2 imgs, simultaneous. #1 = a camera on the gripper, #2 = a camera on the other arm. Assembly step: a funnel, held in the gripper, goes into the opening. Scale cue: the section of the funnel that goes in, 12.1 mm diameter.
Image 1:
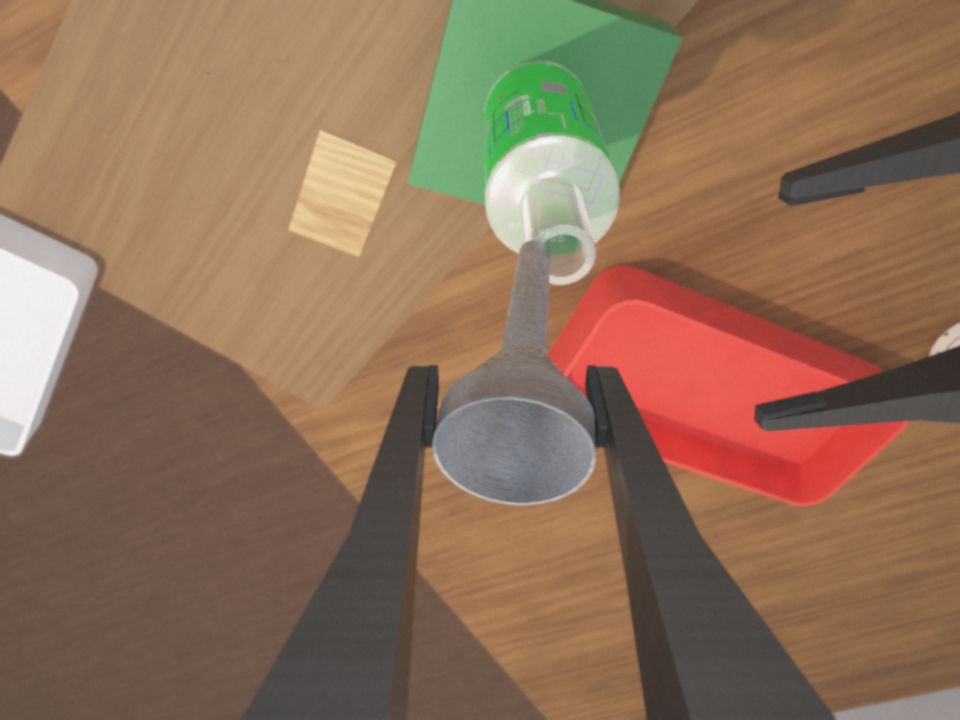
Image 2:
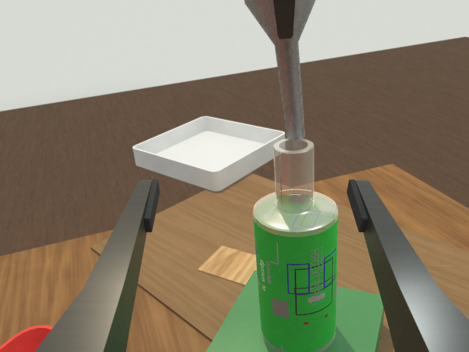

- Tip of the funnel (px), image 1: (534, 253)
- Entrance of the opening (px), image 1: (562, 256)
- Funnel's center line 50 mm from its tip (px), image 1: (523, 361)
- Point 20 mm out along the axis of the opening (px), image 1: (568, 290)
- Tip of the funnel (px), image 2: (296, 137)
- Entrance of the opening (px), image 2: (293, 145)
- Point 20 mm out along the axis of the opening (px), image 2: (292, 108)
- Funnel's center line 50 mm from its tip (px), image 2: (286, 42)
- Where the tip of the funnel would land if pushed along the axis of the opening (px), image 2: (296, 138)
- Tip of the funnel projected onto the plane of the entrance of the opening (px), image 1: (534, 252)

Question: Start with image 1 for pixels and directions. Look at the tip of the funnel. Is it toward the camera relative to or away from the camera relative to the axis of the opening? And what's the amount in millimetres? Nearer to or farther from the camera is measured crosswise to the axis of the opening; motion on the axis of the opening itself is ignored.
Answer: Toward, 3 mm

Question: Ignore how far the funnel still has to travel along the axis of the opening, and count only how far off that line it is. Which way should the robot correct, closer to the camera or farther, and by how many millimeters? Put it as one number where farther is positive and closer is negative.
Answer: +3 mm

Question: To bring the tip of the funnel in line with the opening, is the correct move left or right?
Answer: Right

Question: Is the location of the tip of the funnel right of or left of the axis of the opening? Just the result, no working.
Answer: Left

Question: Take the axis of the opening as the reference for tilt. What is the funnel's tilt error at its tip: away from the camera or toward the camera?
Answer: The tip is off by 3° toward the camera.

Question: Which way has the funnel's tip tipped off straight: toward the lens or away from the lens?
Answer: Toward the lens, by 3°.

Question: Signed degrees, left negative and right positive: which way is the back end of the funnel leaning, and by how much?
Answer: -7°

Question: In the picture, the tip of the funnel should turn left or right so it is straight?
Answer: left
